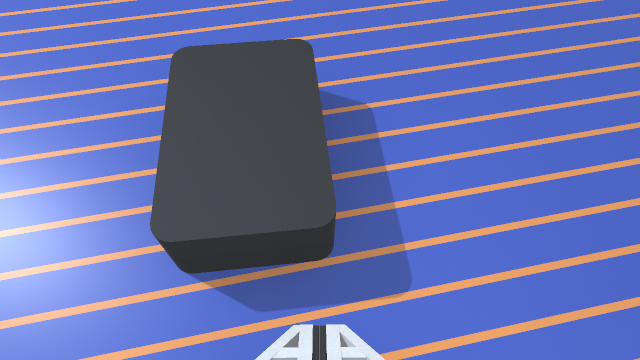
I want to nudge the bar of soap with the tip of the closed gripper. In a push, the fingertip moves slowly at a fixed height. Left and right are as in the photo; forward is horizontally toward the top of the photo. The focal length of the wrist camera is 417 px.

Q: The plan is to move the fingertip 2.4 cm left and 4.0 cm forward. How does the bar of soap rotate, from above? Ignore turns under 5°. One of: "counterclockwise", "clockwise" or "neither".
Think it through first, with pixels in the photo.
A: The push goes from [319, 349] to [240, 213].
In the photo, it goes mostly up.
The center of mass is at [248, 145].
The push's line passes left of the center of mass.
Pushing up, left of the center of mass, turns it clockwise.
Answer: clockwise
